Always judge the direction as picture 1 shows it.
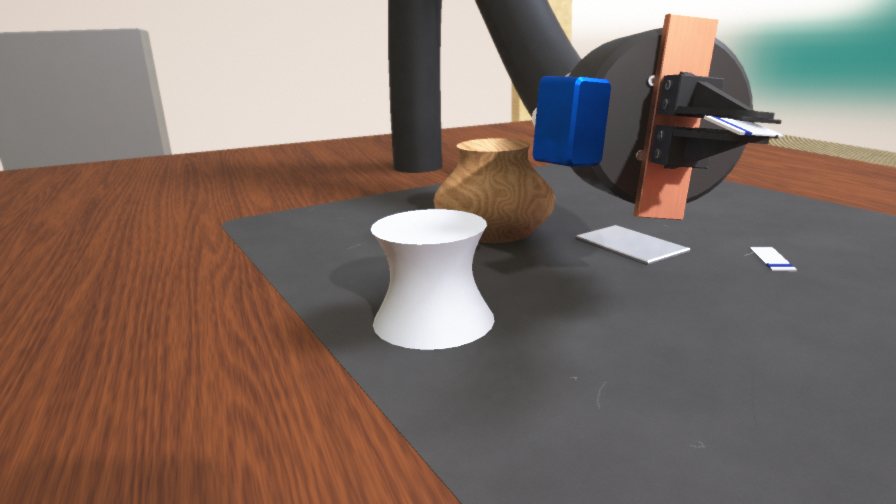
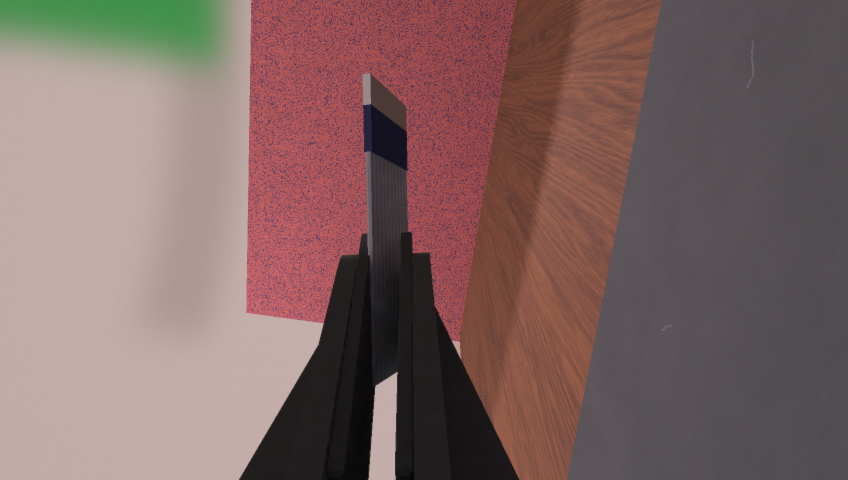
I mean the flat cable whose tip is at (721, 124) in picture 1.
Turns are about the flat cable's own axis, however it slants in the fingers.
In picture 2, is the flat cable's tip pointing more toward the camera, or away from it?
Away

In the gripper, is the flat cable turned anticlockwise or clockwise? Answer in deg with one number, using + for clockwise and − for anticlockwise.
+18
